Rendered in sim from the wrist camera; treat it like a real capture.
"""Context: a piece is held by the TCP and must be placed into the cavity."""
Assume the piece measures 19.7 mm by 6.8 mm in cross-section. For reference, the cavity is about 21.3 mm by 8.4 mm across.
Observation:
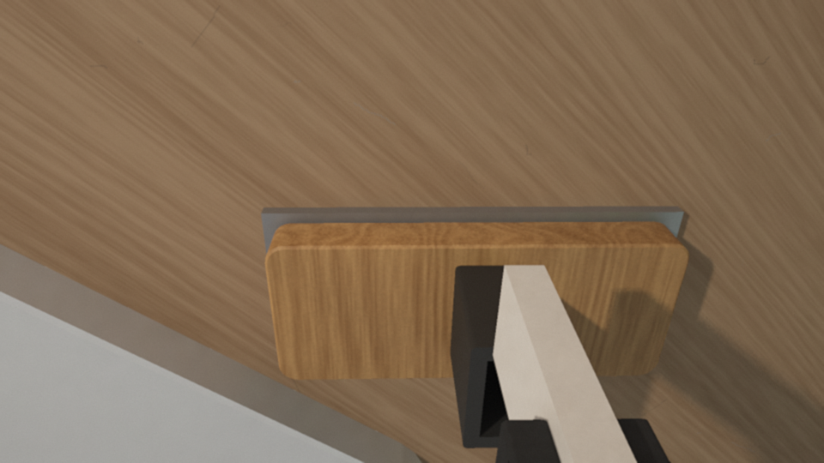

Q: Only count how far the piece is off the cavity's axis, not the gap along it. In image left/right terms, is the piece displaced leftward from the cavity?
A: No

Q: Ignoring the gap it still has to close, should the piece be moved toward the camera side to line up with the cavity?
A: No

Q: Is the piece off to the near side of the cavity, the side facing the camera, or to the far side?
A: near

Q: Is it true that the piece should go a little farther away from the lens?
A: Yes
